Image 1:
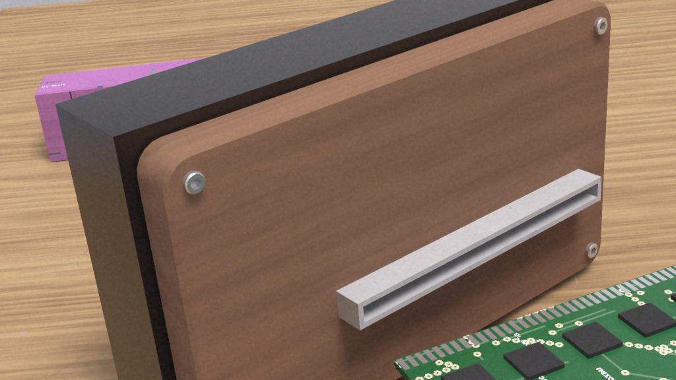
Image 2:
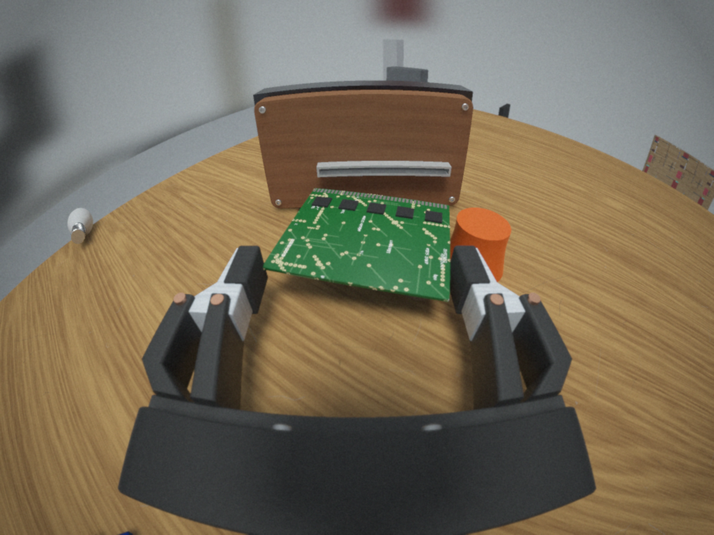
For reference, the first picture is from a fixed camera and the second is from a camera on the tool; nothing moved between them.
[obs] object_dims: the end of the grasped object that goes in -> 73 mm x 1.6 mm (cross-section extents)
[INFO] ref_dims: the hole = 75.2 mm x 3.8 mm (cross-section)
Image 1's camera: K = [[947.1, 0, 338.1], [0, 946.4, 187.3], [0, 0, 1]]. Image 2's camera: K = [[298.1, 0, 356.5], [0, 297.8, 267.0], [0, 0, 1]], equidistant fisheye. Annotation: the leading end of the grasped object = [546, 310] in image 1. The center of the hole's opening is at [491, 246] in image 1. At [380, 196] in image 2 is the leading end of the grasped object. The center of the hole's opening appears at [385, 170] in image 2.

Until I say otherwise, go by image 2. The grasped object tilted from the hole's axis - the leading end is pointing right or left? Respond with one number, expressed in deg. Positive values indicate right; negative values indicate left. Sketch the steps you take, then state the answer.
Leading end at [380, 196]
50 mm back along its center line: [358, 258]
If it were straight, that would be at [388, 258]
The difference has a component of 29.2 px left
At about 2.51 px/mm, that's 29.2 / 2.51 = 11.6 mm
Its rear end leans asin(11.6 / 50) = 13° that way, so its leading end points right
=> 13
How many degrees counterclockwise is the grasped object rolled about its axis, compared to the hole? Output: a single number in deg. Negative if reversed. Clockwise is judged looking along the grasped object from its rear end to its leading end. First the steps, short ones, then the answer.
Across its leading end, its midline runs from [317, 189] to [446, 206]
Matched to the hole, that would run from [317, 190] to [446, 204]
So it's rolled about 1° clockwise
=> -1
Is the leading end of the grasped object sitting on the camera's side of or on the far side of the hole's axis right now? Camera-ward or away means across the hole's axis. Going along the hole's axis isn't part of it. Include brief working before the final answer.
Image 2: leading end at [380, 196], hole at [385, 170]
Image 1: leading end at [546, 310], hole at [491, 246]
Let g be the gap along the axis, d the offset away from image 2's camera, and s the offset to the right in image 2
s ≈ -4.9 mm
In image 2 it looks 13.0 mm out along the axis: 0.42 g + 0.91 d + 0.03 s = 13.0
In image 1 it looks 15.8 mm out along the axis: 0.81 g + 0.44 d + 0.4 s = 15.8
Solving: g = 18.8 mm, d = 5.8 mm
=> Far side
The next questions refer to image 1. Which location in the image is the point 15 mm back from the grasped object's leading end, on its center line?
[592, 348]
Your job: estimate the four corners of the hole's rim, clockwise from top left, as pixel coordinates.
[363, 306], [598, 183], [597, 197], [364, 322]
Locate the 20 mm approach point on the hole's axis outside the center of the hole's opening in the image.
[563, 279]
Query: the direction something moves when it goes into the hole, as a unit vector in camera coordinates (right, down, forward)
[-0.63, -0.30, 0.72]
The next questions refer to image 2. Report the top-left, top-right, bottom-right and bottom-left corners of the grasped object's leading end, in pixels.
[317, 188], [446, 204], [446, 207], [317, 190]
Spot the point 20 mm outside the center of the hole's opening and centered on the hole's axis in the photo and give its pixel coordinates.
[388, 186]
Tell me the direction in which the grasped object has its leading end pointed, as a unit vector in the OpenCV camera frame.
[0.23, -0.68, 0.69]
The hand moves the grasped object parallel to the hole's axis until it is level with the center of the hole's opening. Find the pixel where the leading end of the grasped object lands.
[378, 180]
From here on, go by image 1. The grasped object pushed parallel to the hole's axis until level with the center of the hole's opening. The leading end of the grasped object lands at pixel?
[480, 278]
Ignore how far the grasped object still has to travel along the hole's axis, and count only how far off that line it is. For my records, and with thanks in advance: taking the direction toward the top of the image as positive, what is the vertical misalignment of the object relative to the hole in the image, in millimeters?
-7.5 mm
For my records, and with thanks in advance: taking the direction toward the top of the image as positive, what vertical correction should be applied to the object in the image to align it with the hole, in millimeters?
+7.5 mm
